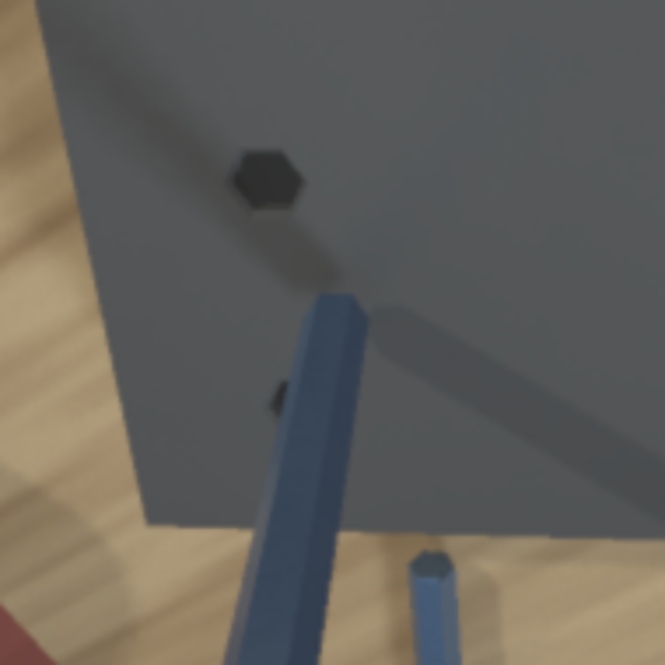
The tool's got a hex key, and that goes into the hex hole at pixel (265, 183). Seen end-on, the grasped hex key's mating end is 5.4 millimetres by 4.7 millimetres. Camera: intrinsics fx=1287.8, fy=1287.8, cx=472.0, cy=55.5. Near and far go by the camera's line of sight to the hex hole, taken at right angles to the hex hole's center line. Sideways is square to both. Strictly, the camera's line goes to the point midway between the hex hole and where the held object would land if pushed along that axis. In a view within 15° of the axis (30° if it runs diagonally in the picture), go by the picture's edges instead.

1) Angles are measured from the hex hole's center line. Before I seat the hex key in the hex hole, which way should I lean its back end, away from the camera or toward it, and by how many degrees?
Away from the camera, by 5 degrees.

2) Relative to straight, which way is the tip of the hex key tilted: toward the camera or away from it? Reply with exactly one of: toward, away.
away

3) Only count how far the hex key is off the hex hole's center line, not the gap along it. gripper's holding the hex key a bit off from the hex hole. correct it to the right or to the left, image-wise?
to the left

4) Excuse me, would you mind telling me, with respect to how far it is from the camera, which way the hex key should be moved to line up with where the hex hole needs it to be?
Nearer the camera

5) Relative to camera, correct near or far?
Near

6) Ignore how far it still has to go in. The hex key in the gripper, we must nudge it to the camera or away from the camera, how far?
To the camera, 6.2 mm.

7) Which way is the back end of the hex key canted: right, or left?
It's canted right.
